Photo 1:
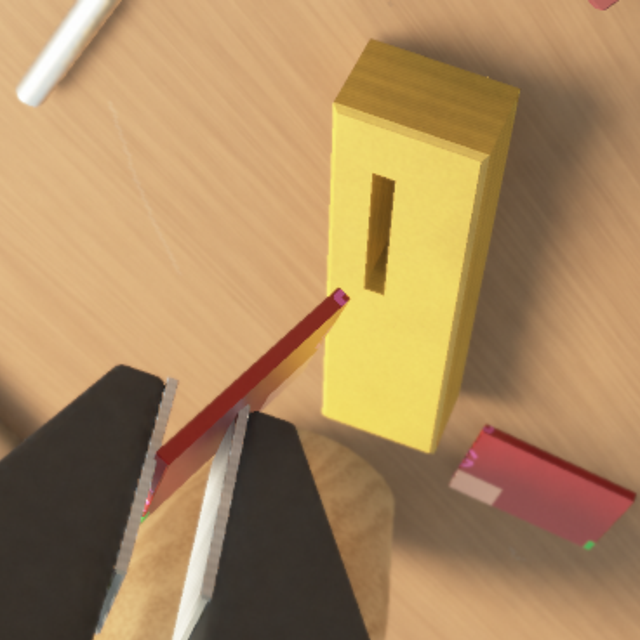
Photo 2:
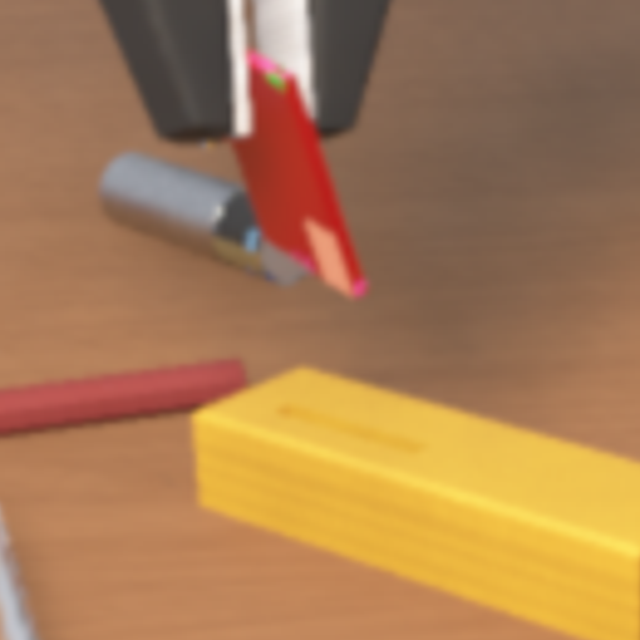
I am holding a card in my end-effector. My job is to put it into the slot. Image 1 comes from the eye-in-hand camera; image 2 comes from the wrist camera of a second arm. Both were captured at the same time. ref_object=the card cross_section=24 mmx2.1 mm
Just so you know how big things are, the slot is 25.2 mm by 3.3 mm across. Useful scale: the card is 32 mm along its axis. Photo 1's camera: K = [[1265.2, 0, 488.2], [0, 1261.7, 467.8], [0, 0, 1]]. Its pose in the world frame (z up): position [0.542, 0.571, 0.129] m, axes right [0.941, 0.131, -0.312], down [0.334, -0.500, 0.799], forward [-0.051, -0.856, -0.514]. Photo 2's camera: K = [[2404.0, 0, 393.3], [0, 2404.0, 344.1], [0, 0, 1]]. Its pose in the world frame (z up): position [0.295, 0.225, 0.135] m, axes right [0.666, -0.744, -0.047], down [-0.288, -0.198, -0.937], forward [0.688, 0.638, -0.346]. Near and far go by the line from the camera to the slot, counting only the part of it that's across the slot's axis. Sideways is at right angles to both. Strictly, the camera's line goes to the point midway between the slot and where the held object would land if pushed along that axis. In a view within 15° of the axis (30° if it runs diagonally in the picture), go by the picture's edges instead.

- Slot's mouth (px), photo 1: (378, 237)
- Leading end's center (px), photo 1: (319, 332)
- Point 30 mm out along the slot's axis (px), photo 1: (297, 398)
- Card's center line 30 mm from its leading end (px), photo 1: (158, 480)
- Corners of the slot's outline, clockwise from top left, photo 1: (372, 172), (395, 180), (384, 295), (363, 288)
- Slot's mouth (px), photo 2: (350, 428)
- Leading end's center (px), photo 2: (315, 266)
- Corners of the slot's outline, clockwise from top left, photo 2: (273, 411), (290, 404), (430, 445), (413, 454)
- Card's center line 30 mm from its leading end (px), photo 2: (247, 66)
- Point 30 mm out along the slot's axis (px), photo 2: (337, 211)
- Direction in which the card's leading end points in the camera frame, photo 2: [0.26, 0.81, 0.53]
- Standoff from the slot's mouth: 21.9 mm
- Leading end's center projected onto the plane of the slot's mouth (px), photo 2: (324, 421)
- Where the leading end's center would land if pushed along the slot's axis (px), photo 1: (379, 216)
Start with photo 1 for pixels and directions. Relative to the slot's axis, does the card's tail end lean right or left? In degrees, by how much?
Left, 17°
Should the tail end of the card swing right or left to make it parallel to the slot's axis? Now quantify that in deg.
Right, 17°
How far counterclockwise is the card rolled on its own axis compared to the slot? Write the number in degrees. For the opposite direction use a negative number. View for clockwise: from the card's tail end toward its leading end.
-18
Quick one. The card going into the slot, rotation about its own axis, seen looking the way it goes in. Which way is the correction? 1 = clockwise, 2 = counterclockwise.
2
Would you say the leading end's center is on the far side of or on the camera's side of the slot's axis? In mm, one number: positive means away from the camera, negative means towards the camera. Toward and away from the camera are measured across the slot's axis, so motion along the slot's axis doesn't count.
-4.3
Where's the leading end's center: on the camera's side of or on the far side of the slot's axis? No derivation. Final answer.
Camera's side
